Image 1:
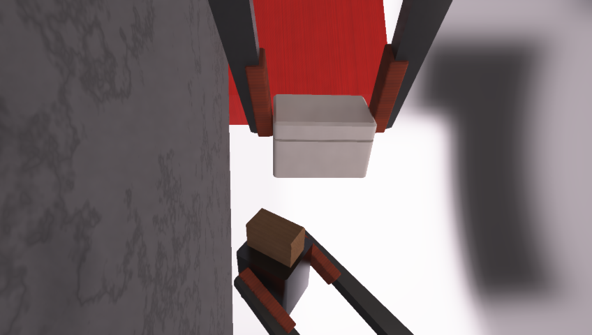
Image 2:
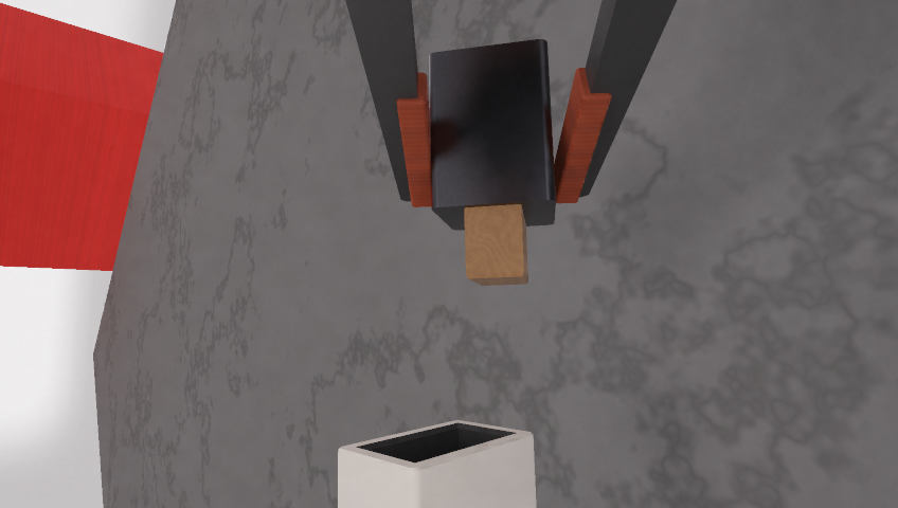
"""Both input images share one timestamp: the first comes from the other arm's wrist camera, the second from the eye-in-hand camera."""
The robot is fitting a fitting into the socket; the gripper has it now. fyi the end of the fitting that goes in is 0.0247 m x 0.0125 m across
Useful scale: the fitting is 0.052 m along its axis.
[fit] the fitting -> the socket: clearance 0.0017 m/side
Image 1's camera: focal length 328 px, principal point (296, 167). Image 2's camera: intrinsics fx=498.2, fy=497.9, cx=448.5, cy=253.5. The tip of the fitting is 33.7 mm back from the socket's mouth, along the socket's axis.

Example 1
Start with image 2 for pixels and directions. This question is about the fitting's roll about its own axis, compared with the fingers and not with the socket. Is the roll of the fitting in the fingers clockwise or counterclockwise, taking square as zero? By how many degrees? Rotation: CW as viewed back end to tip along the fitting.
clockwise, 10.2°
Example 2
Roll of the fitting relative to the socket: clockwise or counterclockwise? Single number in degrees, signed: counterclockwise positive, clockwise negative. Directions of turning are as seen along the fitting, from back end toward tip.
33.1
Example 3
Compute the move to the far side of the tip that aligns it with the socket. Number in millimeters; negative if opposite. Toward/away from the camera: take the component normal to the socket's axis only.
-10
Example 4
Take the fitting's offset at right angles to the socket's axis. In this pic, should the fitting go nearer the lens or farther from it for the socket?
Nearer
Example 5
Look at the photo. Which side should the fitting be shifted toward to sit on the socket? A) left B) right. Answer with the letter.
A
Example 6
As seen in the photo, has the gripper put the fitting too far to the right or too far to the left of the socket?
It has put it too far to the right.
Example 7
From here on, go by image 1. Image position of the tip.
(275, 225)
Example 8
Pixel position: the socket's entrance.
(317, 160)
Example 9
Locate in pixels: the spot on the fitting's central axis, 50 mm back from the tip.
(275, 287)
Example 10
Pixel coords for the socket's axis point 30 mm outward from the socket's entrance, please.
(312, 212)
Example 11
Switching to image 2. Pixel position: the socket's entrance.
(439, 439)
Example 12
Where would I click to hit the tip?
(500, 281)
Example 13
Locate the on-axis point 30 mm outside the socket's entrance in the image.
(437, 296)
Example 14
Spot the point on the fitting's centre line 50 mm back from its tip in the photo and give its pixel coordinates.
(492, 83)
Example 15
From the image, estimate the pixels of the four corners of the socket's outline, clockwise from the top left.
(362, 446), (458, 423), (511, 433), (415, 460)
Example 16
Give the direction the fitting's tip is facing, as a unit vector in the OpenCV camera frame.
[0.02, 0.99, -0.13]
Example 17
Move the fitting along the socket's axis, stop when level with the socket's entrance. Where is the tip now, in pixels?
(505, 428)
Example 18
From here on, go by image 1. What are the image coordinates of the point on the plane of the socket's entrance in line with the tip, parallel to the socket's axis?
(275, 166)
